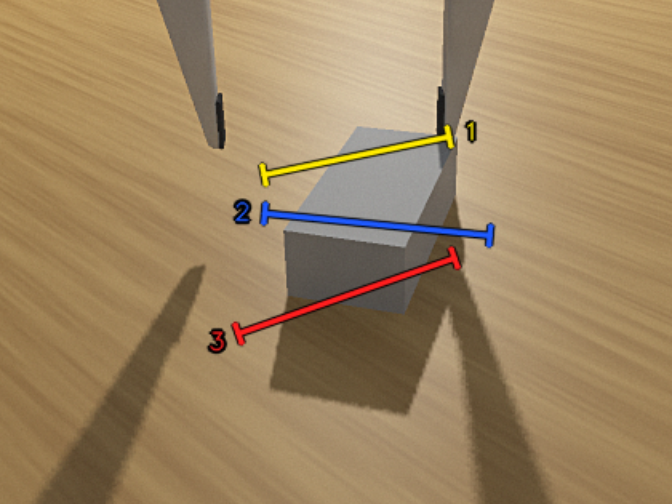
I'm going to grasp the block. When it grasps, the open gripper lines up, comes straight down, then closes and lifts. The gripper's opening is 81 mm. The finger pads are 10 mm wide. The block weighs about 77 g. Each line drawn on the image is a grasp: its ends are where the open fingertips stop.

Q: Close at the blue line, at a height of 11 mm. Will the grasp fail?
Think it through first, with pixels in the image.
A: Open fingertips: [264, 213] and [489, 235]
Way in: clear.
The fingers overlap it by 14 mm from their tips.
Width at the pads: 40 mm
Once gripped, the pads press on it head-on.
Weight: about 77 g
Center of mass: [378, 210], 7 mm horizontally from the middle of where it's gripped
The pads can hold that.
Answer: No
